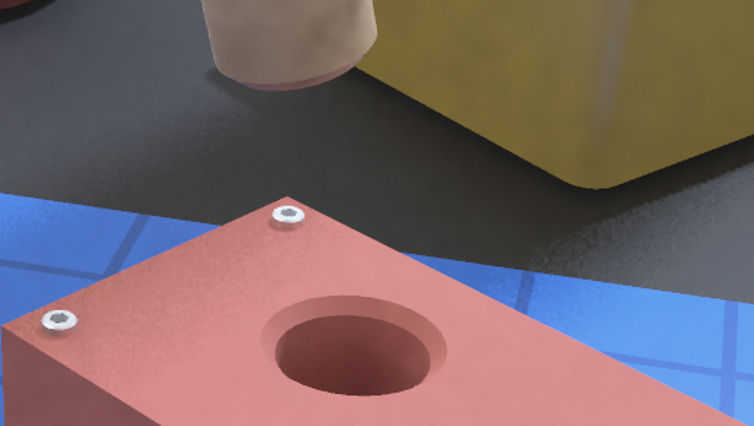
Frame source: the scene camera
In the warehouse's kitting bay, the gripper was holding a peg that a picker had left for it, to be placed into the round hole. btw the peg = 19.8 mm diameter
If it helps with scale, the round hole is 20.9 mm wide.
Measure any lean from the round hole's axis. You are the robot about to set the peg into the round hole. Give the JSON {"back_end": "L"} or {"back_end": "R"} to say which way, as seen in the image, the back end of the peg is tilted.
{"back_end": "L"}

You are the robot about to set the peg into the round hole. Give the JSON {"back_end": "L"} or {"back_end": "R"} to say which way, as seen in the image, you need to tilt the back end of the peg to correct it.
{"back_end": "R"}

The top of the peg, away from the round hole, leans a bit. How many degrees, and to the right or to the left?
13.2° to the left

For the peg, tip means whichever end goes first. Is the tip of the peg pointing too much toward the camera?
No

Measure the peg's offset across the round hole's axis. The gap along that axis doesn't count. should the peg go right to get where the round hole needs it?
yes

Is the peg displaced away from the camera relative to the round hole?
No

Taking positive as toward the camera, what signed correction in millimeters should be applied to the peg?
-3 mm

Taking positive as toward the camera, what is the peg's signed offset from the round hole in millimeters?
+3 mm
